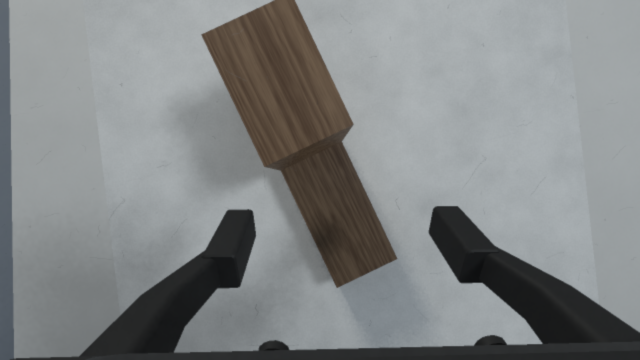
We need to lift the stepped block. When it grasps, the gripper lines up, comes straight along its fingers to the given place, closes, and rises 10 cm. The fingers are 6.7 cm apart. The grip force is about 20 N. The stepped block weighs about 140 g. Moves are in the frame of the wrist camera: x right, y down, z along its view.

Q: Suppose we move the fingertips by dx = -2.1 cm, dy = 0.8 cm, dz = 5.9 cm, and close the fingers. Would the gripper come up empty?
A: Yes.
